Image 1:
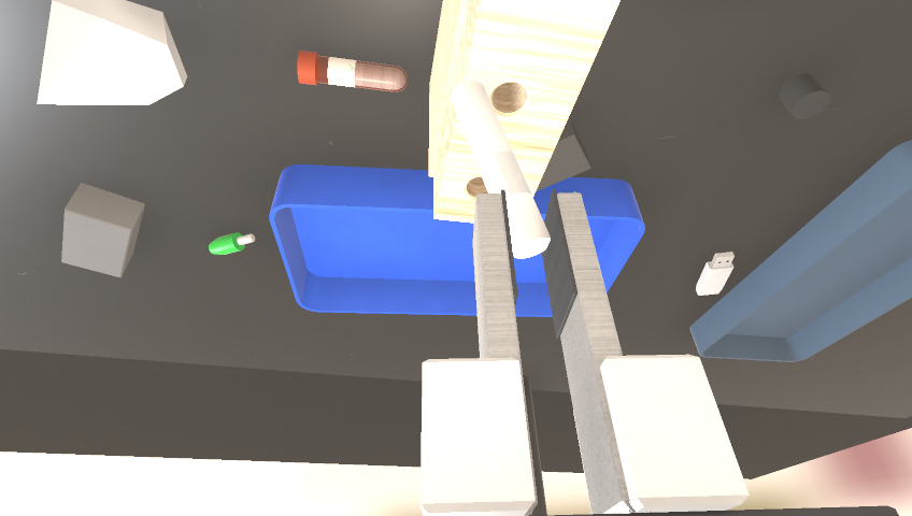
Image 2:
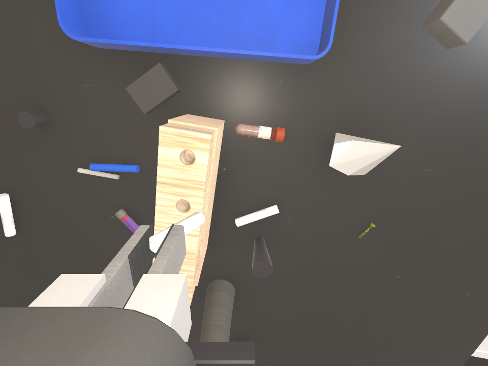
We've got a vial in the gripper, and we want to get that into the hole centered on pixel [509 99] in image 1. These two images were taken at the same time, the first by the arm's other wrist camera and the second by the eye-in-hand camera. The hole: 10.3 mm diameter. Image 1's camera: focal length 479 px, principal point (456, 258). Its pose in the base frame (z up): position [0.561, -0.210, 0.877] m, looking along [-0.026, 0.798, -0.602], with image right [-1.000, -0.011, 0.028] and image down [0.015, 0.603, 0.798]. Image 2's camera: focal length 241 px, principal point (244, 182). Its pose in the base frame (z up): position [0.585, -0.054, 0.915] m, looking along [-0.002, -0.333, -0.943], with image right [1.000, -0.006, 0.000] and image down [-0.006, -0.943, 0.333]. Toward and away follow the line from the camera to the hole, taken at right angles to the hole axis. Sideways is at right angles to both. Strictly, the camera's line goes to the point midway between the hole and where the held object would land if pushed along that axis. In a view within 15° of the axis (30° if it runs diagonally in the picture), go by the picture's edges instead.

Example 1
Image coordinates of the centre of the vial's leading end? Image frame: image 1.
(467, 92)
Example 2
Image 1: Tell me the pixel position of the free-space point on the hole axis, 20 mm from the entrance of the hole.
(516, 145)
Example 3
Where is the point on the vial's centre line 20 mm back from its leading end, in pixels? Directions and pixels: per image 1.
(491, 149)
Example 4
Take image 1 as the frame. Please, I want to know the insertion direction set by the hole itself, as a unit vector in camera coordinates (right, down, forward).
[-0.03, -0.80, 0.60]
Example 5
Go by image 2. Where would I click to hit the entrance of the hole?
(182, 206)
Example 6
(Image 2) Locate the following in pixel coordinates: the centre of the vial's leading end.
(199, 218)
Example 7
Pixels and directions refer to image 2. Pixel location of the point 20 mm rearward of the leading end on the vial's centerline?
(185, 226)
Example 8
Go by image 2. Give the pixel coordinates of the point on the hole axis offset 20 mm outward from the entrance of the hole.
(174, 220)
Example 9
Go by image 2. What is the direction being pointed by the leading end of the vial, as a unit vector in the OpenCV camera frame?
[0.27, -0.13, 0.95]
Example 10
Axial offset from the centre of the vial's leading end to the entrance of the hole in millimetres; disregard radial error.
5 mm
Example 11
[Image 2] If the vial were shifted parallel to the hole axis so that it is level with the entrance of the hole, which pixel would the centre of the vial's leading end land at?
(200, 214)
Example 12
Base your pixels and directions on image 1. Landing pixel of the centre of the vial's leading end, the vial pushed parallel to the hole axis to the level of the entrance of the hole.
(466, 80)
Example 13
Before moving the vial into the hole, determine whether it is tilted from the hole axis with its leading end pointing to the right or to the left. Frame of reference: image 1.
left
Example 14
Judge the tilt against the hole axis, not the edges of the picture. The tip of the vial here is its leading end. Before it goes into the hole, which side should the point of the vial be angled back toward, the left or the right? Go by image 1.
It should be angled back toward the right.
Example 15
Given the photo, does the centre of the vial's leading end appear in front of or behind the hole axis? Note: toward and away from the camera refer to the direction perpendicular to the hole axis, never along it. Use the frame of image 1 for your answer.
in front
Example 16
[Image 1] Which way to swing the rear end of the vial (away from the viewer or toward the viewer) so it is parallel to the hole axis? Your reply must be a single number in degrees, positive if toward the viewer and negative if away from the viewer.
14
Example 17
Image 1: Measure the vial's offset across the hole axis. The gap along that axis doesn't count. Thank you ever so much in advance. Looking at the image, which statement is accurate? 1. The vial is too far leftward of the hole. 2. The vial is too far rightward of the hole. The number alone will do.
1
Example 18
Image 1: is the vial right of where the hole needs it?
no
